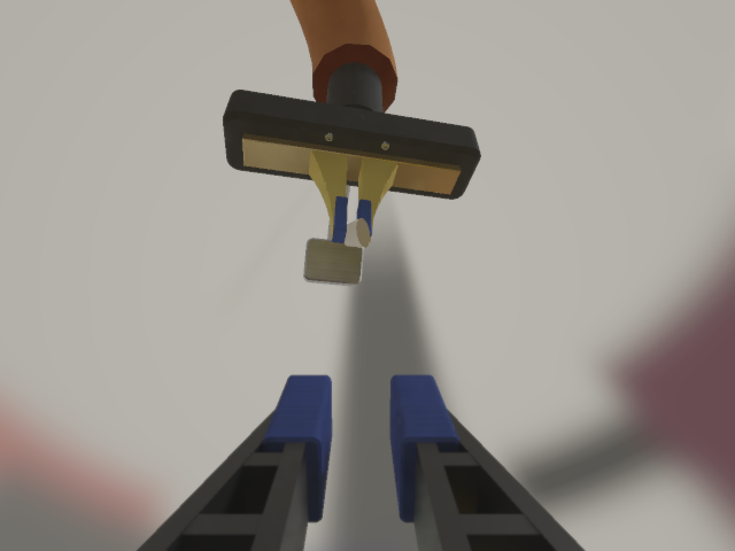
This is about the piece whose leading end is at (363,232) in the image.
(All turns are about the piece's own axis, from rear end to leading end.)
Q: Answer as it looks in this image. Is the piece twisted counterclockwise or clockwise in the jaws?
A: counterclockwise
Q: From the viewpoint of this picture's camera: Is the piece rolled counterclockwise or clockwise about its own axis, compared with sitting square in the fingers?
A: counterclockwise
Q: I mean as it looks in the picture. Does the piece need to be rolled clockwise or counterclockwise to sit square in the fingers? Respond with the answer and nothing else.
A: clockwise
